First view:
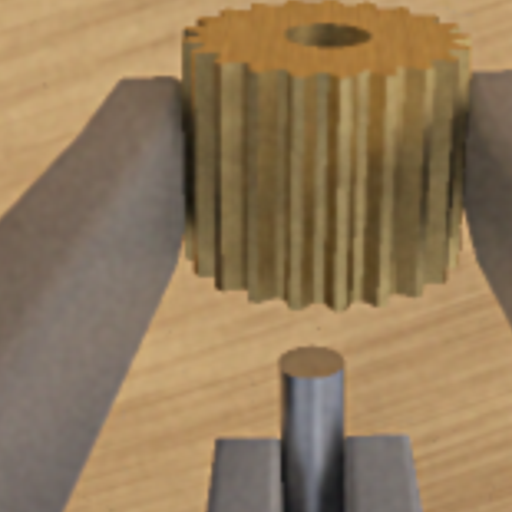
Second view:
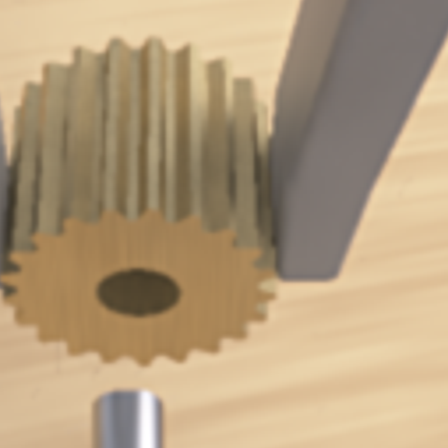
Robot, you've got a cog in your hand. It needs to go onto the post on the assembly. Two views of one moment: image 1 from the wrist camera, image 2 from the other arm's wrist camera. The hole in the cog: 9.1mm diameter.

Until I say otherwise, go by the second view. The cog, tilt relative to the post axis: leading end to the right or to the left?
left
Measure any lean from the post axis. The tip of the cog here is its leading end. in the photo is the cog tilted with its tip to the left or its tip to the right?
left
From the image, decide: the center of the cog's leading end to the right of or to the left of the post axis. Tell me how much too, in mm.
1.3 mm right
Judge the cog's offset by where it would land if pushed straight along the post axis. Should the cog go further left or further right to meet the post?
left
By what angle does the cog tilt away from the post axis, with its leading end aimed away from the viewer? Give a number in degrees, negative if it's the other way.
-1
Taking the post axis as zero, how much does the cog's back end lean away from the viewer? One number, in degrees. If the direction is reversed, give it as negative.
1
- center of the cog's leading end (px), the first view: x=322, y=249
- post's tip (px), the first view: x=311, y=362
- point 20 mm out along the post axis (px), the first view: x=309, y=197
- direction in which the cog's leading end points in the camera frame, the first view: [-0.03, 0.96, 0.27]
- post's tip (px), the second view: x=127, y=407
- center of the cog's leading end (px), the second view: x=138, y=293
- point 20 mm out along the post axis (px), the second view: x=125, y=246
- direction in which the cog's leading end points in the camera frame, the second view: [-0.01, 0.87, -0.49]
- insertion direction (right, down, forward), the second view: [0.02, 0.88, -0.47]
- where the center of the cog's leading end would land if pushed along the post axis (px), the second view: x=140, y=407
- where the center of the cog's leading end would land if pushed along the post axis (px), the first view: x=323, y=361
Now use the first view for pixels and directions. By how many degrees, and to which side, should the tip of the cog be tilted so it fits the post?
2° to the right
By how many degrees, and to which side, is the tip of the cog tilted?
2° to the left
